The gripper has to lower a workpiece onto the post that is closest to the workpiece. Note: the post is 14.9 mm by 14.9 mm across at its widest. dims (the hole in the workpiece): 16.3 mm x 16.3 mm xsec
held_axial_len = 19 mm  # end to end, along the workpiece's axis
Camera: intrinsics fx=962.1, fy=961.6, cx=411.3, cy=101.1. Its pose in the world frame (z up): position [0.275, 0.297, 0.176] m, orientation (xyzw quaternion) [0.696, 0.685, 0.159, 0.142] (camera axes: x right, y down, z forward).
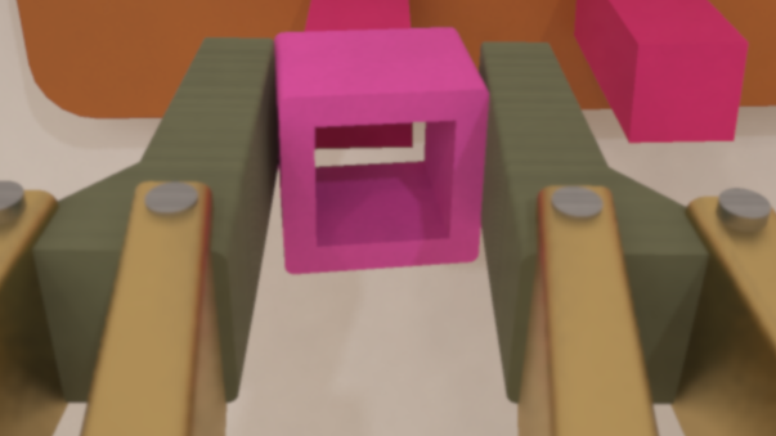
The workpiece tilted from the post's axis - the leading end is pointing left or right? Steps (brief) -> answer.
Leading end at (366, 111)
10 mm back along its center line: (375, 147)
If it were straight, that would be at (365, 145)
The difference has a component of 10.4 px right
At about 7.95 px/mm, that's 10.4 / 7.95 = 1.3 mm
Its back end leans asin(1.3 / 10) = 7° that way, so its leading end points left
=> left
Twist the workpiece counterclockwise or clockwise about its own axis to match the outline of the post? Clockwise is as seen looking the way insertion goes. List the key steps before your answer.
Across its leading end, its midline runs from (276, 115) to (453, 107)
Matched to the post, that would run from (277, 118) to (453, 104)
So it's rolled about 2° clockwise
=> counterclockwise
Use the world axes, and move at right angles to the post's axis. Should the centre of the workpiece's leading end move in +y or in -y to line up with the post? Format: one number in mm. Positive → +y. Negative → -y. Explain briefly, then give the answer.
Move right ≈ -1.2 mm, along [0.07, 1.00, 0.00]
Move away from the camera ≈ -0.7 mm, along [1.00, -0.07, 0.00]
y: -1.2 × 1.0 + -0.7 × -0.07 = -1.2 mm
=> -1.2
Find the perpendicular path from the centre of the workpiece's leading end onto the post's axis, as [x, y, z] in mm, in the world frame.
[-0.8, -1.1, 0.0]
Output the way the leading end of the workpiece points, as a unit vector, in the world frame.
[-0.04, -0.13, -0.99]
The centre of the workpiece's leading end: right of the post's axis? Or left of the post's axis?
right
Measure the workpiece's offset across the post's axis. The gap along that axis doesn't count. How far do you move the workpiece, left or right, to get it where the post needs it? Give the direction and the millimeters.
1.2 mm left
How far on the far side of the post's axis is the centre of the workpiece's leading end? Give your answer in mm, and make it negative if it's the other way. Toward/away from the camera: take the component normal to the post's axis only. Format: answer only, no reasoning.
0.7
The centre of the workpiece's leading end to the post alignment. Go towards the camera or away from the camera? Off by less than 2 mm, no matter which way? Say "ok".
ok
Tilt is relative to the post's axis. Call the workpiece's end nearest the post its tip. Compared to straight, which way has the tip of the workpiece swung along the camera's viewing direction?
Toward the camera
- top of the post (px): (358, 100)
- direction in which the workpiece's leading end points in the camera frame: [-0.16, -0.44, 0.88]
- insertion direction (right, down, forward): [-0.03, -0.42, 0.91]
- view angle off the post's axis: 24°
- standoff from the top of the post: 2.0 mm
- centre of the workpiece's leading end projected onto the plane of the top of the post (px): (366, 105)
